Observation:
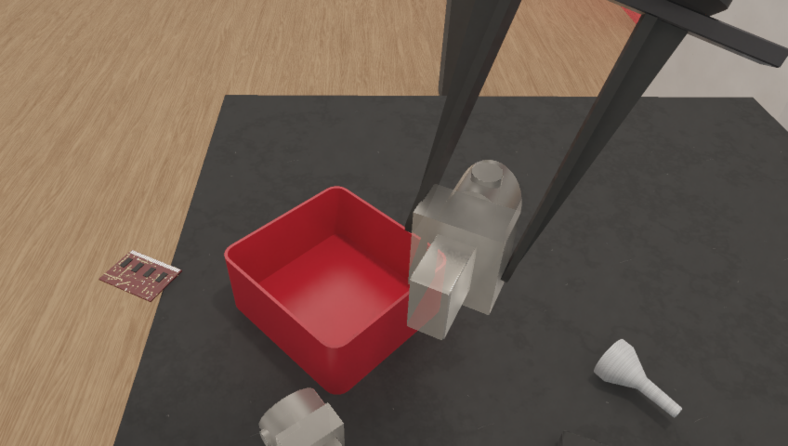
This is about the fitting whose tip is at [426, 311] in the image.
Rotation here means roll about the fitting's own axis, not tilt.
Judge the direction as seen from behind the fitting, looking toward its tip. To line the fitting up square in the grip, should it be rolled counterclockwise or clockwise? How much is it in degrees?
counterclockwise, 11 degrees

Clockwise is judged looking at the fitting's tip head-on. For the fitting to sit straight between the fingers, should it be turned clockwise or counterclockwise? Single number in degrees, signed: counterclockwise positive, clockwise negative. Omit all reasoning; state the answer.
-11

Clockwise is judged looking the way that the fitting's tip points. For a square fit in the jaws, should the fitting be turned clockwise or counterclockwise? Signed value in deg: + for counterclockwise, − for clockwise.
11
